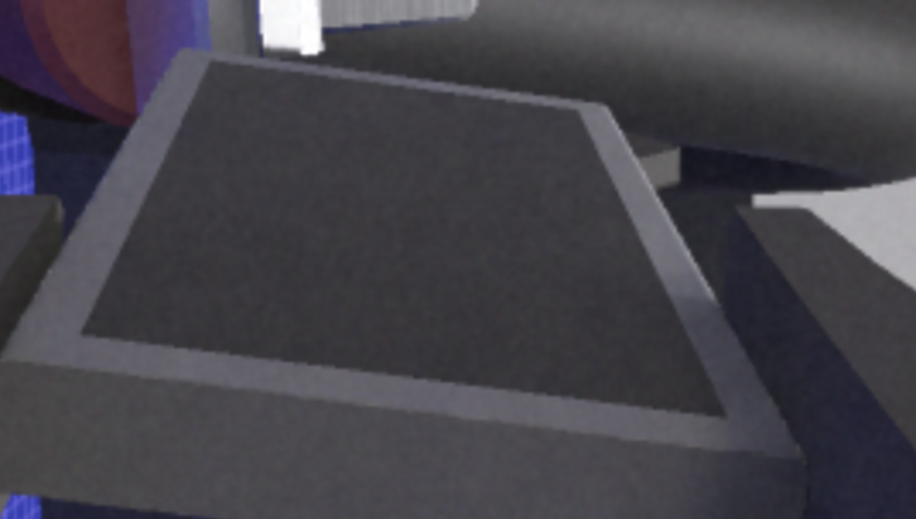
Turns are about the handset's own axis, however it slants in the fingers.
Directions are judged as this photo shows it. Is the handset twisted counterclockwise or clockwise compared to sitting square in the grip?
clockwise

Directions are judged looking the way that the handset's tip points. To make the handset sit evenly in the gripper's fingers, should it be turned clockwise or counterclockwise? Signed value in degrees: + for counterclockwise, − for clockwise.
6.9

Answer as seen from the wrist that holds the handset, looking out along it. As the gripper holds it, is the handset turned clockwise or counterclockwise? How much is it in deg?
clockwise, 6.9°
